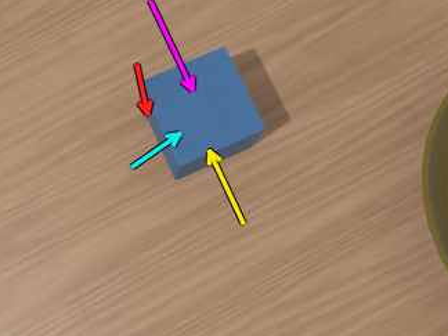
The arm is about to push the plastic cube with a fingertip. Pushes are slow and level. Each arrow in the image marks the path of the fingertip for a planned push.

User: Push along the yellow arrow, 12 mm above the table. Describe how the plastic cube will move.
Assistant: It slides along with almost no turn.
